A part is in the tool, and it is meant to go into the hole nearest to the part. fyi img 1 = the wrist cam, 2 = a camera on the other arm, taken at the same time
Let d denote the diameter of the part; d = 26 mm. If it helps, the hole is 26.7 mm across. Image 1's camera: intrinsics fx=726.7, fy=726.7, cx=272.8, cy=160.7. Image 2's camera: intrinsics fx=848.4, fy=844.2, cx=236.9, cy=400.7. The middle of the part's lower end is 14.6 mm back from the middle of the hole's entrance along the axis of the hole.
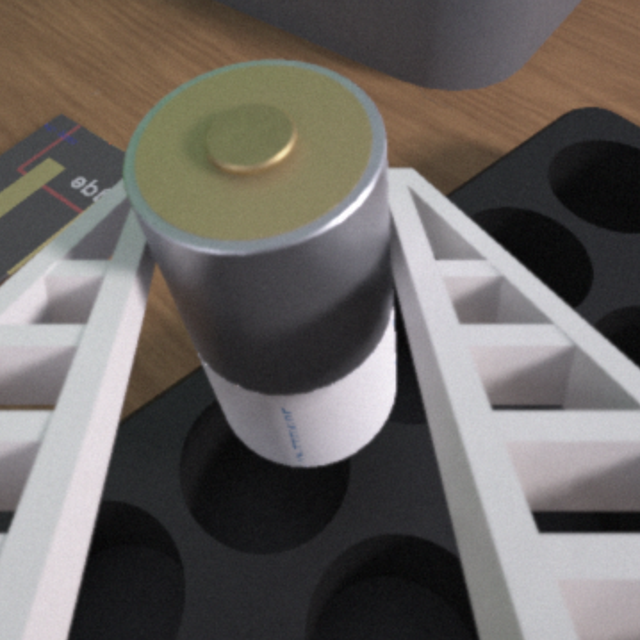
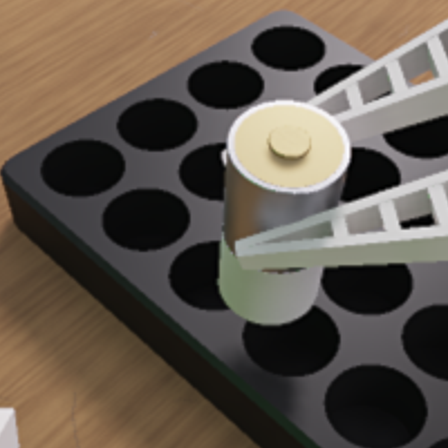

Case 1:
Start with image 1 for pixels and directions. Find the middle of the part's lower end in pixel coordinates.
[307, 377]
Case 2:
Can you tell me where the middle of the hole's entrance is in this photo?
[264, 461]
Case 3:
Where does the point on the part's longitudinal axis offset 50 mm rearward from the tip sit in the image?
[251, 142]
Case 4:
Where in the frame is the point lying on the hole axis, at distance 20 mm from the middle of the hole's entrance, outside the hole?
[257, 400]
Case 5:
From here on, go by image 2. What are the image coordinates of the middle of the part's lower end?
[268, 283]
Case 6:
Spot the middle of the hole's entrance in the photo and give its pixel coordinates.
[291, 337]
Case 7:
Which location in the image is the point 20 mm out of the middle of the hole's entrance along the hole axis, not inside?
[296, 288]
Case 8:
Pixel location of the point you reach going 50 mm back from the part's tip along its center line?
[289, 144]
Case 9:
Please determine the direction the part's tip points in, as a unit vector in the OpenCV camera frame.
[-0.06, 0.46, 0.89]
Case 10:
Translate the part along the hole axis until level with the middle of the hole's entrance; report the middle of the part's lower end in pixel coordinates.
[266, 318]
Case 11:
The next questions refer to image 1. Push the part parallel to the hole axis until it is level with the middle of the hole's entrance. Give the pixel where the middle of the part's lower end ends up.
[307, 422]
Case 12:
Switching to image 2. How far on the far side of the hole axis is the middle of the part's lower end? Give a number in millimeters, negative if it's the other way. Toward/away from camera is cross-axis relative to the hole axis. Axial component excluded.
5.7
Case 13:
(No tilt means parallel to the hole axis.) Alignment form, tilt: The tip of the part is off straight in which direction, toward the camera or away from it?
The tip is off straight by 5° away from the camera.
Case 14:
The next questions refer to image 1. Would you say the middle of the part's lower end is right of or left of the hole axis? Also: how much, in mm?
right, 7.3 mm
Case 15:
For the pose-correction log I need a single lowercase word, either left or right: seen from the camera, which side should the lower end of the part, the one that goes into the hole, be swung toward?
left
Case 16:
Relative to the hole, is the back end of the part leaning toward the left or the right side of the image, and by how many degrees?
Toward the left side, 6 degrees
